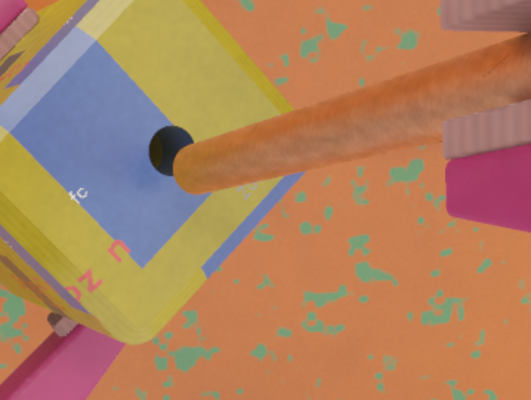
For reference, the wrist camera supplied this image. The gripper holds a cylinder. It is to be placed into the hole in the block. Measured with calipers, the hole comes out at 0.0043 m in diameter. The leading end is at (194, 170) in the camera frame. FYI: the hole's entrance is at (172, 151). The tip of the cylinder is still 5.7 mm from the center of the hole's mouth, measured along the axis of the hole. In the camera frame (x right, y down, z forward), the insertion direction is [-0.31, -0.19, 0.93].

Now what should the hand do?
Tilt the cylinder's back end 5.5 degrees toward the bottom of the picture, pivoting on its leading end. Move the cylinder 2 mm toward the top of the picture. Then guide it straight in.
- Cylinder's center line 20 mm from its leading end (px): (297, 141)
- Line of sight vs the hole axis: 19.0 degrees
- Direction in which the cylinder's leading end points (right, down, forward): [-0.32, -0.09, 0.94]
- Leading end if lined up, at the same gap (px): (194, 150)
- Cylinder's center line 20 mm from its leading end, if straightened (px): (295, 170)
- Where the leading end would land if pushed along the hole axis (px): (171, 169)
